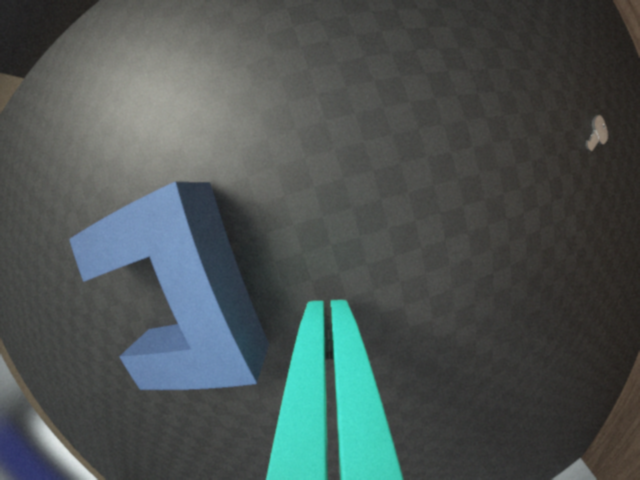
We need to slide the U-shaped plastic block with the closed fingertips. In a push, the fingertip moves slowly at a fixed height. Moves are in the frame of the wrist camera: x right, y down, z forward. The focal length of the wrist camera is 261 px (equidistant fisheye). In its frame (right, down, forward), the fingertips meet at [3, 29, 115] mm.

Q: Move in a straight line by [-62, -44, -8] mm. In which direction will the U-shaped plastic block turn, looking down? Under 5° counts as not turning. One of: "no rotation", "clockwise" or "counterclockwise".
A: counterclockwise

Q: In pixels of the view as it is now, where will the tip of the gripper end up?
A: [189, 206]

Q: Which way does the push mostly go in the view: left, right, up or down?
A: left

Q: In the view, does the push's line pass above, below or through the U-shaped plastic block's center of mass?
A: Above it
